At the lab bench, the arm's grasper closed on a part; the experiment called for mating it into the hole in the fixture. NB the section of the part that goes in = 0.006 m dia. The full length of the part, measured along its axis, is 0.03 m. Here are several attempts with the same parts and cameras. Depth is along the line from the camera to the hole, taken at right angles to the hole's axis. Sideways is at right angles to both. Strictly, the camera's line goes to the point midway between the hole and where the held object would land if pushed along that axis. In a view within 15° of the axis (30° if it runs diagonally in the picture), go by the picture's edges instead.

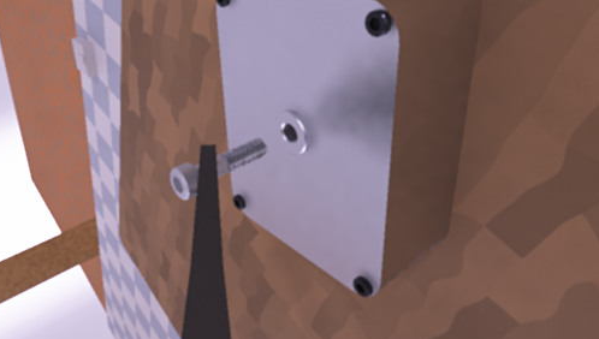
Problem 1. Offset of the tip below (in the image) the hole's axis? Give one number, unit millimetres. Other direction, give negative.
0.0

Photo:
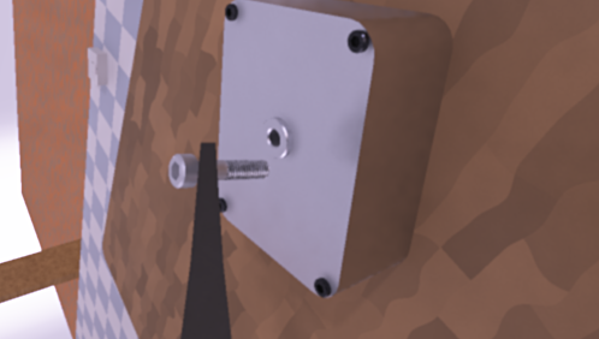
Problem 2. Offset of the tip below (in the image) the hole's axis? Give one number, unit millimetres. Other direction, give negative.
8.9

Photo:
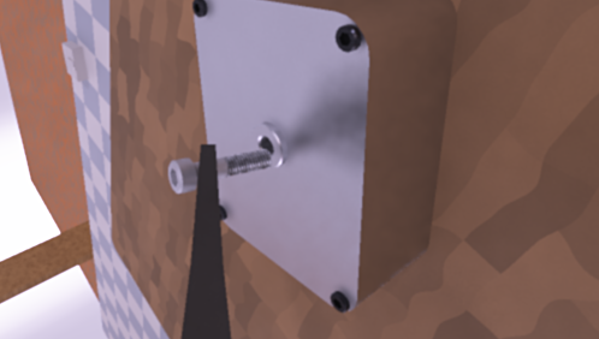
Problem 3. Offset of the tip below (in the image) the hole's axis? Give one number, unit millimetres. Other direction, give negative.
3.4

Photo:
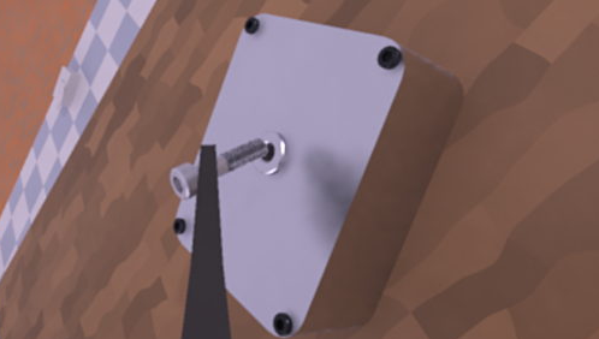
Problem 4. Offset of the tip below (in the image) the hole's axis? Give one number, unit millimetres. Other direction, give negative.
-1.4

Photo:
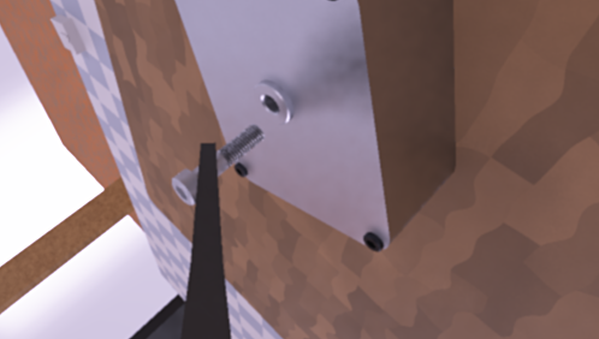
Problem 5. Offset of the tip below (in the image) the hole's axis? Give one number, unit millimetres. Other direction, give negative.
4.0

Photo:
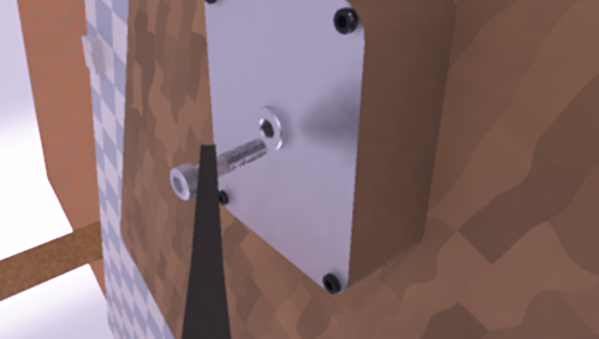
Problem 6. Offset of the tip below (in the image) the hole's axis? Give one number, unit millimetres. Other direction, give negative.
4.4
